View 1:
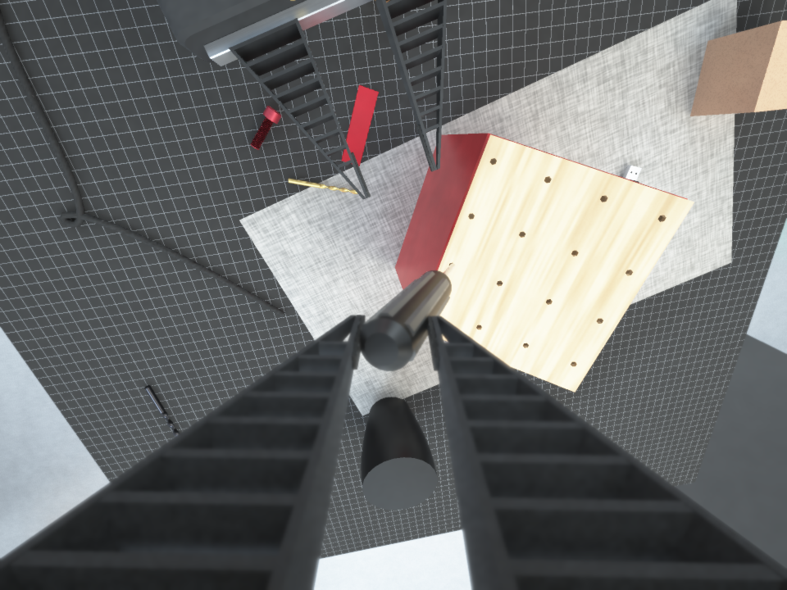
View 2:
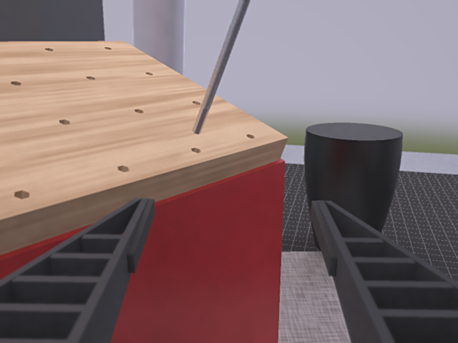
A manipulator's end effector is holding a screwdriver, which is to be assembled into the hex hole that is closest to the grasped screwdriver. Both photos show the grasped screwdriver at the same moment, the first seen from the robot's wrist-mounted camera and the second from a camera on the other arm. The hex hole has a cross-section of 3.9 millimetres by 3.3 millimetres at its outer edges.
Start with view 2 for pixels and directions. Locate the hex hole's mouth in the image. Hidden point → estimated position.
(196, 150)

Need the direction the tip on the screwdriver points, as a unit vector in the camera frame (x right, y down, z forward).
[-0.34, 0.79, 0.52]

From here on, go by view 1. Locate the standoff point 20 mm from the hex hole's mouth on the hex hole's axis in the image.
(449, 273)

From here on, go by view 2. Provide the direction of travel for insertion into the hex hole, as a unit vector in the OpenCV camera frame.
[-0.27, 0.84, 0.46]

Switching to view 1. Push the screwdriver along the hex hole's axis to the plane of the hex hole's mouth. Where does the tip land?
(453, 263)

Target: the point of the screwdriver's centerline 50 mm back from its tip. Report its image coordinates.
(436, 284)

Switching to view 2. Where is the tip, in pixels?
(196, 132)

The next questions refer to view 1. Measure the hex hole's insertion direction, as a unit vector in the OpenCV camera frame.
[0.22, -0.30, 0.93]

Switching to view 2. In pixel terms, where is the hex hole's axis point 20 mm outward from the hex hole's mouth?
(211, 97)

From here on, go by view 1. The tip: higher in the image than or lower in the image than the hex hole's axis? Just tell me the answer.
higher

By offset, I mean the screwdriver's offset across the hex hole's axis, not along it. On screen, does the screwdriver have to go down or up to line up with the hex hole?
Down

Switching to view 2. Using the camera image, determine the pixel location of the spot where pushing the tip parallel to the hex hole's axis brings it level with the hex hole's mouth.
(191, 150)

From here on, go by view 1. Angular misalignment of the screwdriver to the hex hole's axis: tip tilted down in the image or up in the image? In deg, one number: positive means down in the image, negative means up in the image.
2

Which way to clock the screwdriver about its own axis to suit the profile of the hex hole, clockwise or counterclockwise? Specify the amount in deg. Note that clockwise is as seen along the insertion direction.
Can't tell exactly from this view: somewhere between 57° clockwise and 9° clockwise. I'd look again from closer, or from another side.

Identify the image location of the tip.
(453, 265)

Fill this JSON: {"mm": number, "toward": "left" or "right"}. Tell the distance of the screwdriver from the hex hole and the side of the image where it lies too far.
{"mm": 1.1, "toward": "right"}

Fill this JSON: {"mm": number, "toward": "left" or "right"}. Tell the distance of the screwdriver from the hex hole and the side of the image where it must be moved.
{"mm": 1.1, "toward": "left"}

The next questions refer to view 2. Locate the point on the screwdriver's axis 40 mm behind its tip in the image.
(238, 18)

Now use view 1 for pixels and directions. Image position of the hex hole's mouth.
(451, 265)

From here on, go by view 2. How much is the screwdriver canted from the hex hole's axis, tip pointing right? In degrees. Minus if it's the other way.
-4
